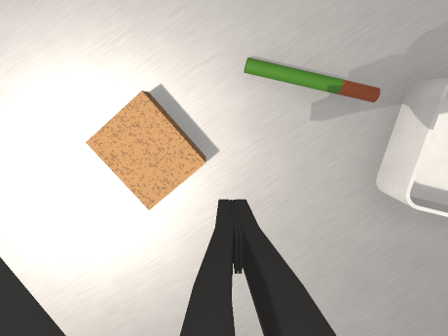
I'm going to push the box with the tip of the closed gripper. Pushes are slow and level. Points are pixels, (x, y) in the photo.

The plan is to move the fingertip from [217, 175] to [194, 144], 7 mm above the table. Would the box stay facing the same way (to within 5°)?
No
